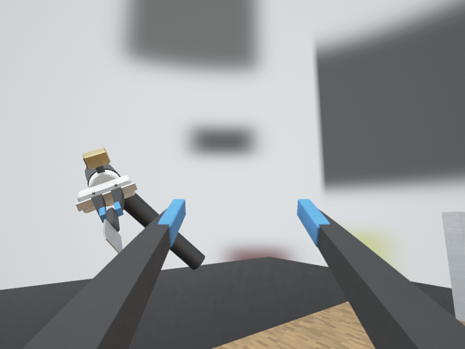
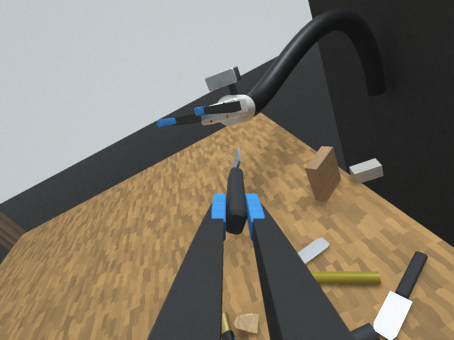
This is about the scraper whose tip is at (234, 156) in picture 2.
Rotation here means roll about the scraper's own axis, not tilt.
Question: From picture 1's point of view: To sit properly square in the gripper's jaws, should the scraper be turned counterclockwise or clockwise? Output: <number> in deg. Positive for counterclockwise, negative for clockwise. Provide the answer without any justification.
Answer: -16
